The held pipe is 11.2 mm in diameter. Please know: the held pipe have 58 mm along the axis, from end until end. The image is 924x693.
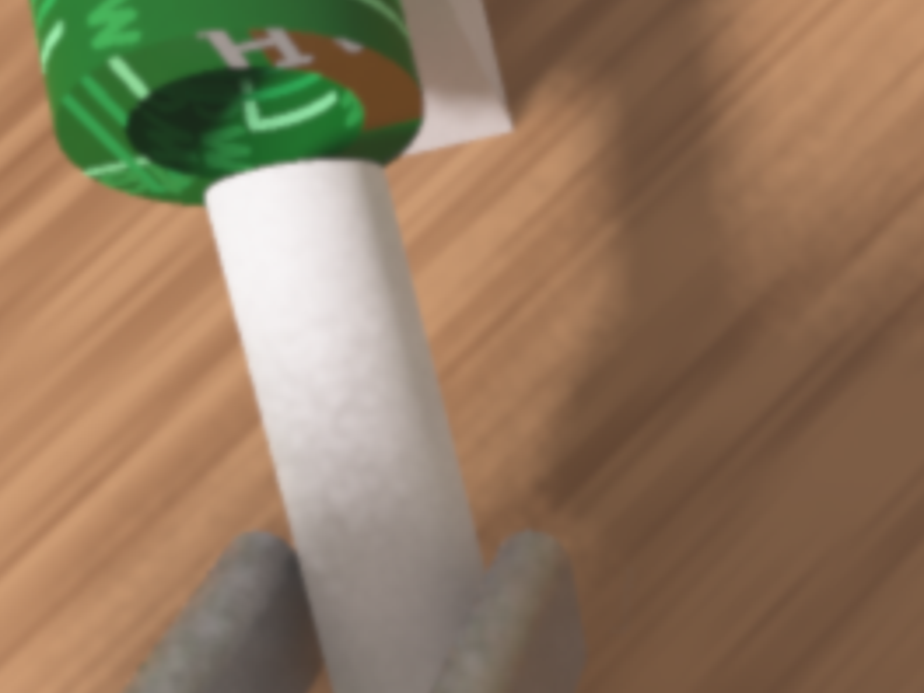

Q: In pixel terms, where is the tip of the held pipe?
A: [297, 185]
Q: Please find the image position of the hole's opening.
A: [247, 126]
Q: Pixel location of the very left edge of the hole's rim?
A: [126, 137]
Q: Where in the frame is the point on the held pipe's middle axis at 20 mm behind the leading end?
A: [373, 483]
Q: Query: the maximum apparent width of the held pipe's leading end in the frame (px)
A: 181
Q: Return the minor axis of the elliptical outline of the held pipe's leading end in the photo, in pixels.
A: 40
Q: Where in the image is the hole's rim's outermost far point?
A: [260, 179]
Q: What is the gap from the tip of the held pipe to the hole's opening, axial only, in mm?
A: 4
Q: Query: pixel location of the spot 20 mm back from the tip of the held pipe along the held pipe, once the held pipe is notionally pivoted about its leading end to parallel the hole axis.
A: [359, 469]
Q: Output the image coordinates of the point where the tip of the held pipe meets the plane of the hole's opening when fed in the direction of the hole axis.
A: [285, 129]
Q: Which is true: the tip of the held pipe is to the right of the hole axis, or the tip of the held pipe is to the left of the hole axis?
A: Right
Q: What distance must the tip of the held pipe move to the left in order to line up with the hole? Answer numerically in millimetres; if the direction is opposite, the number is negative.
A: +2
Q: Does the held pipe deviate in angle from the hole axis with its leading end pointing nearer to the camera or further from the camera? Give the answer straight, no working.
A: Nearer
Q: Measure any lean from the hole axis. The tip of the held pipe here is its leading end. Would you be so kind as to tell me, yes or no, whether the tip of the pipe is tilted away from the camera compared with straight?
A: No
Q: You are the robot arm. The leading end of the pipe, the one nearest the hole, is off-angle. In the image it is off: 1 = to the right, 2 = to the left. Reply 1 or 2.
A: 2
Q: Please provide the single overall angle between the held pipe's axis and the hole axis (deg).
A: 15
